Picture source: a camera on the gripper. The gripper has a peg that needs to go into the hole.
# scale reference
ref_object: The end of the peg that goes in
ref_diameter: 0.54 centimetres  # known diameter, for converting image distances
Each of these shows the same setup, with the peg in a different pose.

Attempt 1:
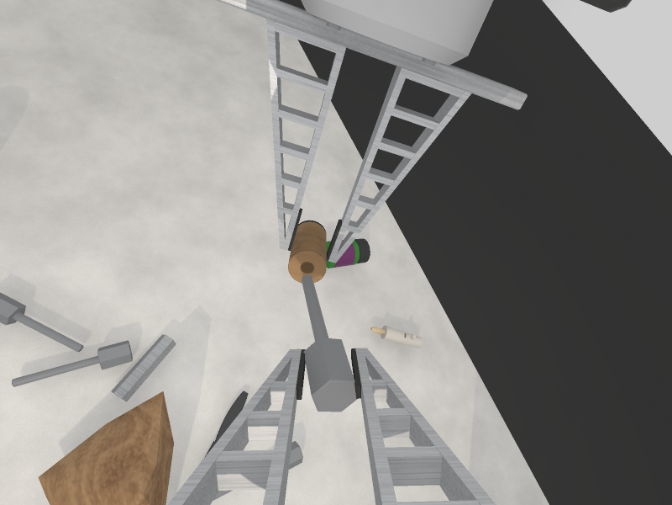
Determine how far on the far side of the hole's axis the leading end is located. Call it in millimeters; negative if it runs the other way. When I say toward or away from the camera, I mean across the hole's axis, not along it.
3.8
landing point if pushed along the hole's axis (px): (307, 275)

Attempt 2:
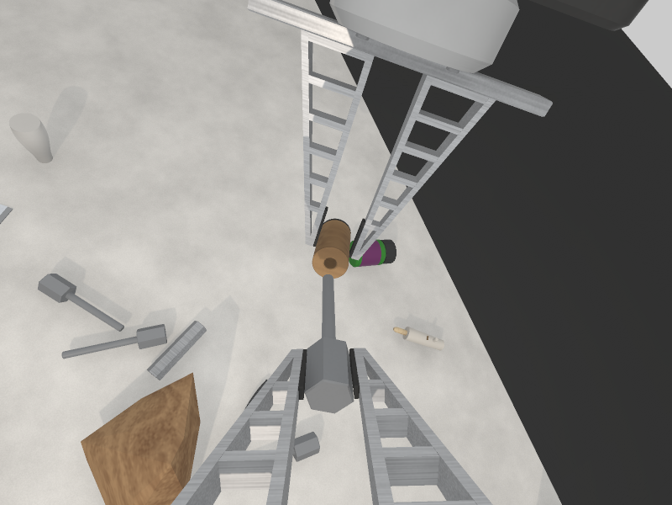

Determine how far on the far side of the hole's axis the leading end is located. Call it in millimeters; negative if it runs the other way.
1.7
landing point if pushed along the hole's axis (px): (329, 266)
